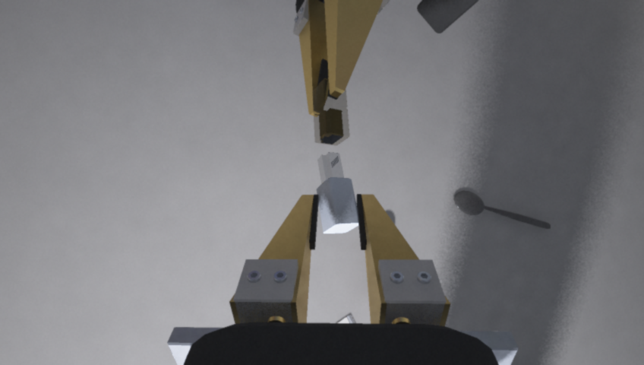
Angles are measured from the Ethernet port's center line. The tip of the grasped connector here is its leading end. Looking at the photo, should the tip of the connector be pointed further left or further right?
It should be pointed further right.

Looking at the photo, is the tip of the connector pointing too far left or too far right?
It's pointing too far left.

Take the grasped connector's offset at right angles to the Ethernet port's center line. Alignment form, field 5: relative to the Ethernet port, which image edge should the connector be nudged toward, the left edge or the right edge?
Right edge

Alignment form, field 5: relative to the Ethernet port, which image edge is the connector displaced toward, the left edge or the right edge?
Left edge

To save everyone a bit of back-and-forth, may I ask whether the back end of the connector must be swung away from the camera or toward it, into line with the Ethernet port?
Away

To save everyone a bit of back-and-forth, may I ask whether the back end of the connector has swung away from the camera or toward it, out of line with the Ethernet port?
Toward

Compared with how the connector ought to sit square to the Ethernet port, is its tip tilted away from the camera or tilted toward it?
Away from the camera
